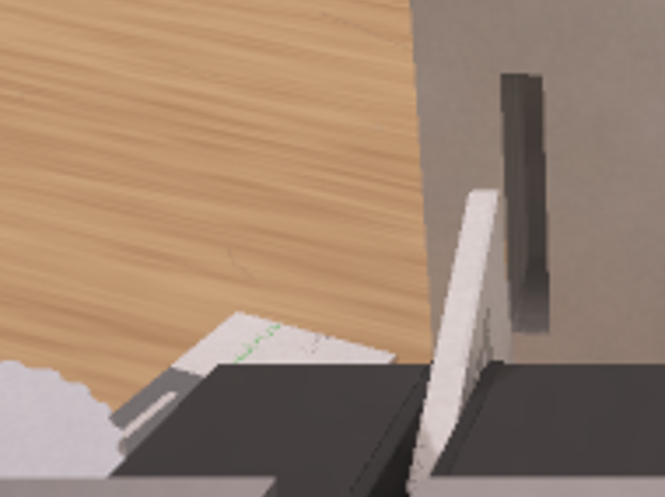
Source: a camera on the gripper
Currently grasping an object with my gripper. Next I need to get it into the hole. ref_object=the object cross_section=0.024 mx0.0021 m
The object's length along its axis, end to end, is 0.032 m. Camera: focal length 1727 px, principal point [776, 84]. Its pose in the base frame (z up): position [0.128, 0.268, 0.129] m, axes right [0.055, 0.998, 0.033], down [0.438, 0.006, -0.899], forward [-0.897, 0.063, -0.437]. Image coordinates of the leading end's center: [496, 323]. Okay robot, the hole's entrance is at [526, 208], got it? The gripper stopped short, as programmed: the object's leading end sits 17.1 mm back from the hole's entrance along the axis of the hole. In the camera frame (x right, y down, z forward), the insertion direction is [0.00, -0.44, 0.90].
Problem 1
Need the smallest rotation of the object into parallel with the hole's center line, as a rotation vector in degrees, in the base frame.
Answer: [0, -3, -3]
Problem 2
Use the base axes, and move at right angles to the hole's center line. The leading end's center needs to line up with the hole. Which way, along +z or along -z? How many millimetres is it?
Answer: 0.1 mm +z
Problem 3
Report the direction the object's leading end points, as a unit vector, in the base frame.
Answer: [-1.00, 0.01, 0.05]
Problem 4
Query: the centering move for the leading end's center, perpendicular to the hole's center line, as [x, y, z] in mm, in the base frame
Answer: [0.0, 0.0, 0.1]
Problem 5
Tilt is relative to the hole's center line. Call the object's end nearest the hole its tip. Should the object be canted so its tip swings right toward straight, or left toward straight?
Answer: Right
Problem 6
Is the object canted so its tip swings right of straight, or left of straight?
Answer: Left
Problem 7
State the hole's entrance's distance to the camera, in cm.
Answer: 14.9 cm
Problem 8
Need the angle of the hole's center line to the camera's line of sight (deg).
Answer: 31
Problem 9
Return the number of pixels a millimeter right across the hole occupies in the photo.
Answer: 11.8
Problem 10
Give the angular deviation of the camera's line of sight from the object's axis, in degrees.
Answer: 37
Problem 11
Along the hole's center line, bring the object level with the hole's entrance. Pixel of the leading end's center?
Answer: [526, 210]
